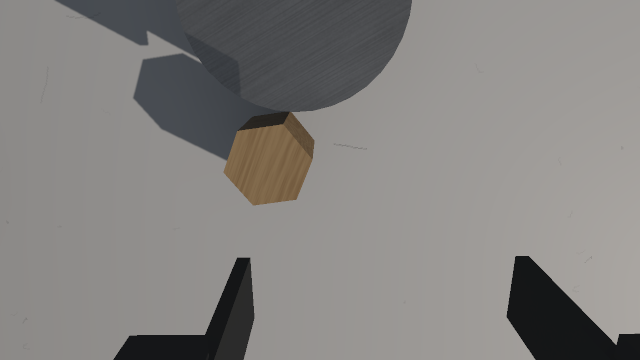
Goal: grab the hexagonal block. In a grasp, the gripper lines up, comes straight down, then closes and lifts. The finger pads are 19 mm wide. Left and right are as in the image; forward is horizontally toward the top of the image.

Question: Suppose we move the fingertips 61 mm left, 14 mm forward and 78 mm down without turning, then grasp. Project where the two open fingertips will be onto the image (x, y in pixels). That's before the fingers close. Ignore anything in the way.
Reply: [143, 161] and [299, 160]

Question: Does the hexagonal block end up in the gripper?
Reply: No.

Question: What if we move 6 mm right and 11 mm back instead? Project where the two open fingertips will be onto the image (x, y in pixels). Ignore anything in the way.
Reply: [277, 321] and [526, 320]

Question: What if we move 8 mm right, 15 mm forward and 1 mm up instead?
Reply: [279, 239] and [548, 237]
